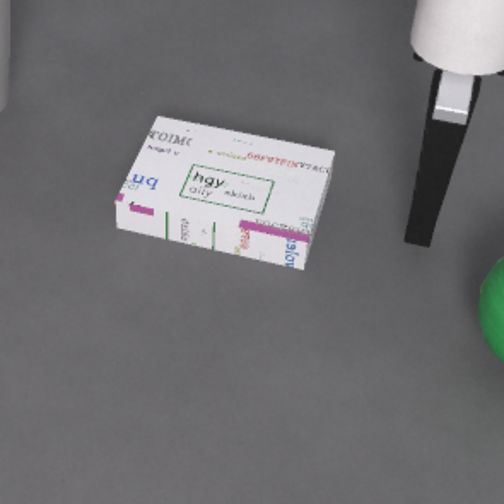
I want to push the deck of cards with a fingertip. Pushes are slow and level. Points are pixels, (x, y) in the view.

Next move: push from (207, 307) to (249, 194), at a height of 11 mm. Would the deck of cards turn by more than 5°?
Yes

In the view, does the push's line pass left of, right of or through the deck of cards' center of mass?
Right of it

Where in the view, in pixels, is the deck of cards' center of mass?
(227, 189)

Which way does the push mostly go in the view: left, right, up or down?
up
